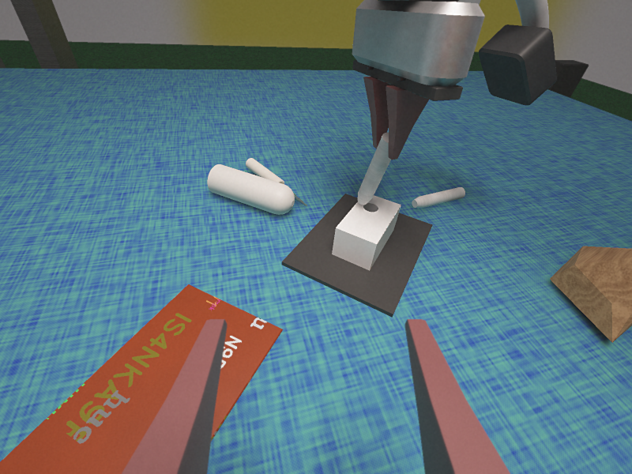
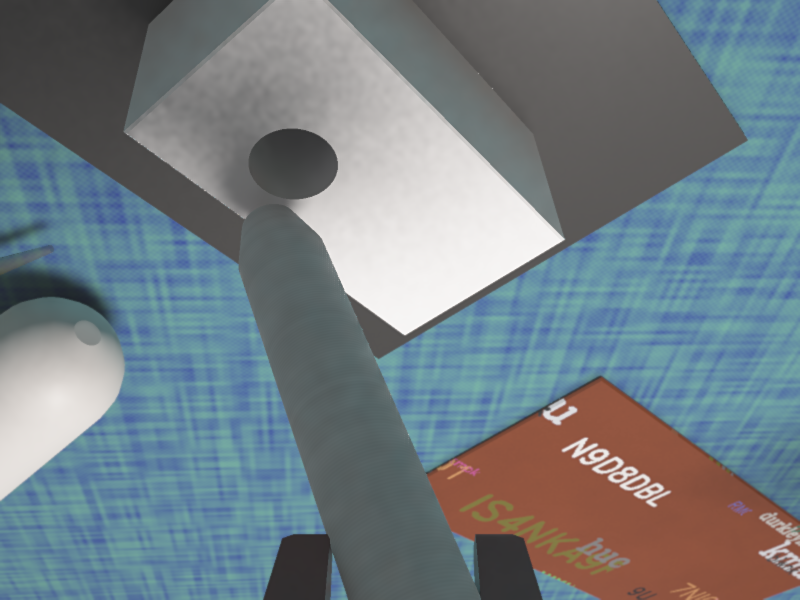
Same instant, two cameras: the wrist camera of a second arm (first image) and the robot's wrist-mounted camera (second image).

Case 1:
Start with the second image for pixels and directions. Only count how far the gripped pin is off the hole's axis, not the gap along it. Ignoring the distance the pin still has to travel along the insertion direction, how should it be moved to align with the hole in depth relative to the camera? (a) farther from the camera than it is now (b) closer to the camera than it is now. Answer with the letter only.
b
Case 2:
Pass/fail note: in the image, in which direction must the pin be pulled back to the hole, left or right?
Right
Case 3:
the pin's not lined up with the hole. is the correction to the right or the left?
to the right
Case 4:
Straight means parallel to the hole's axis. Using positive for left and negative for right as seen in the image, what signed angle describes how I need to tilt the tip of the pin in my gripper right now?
-15°
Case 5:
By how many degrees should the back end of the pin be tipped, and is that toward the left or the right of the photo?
15°, toward the left.
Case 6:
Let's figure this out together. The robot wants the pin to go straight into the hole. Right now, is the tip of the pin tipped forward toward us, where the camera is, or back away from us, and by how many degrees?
Back away from us, 3 degrees.
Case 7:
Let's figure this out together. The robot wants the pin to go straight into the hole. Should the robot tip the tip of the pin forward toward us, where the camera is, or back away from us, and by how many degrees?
Forward toward us, 3 degrees.
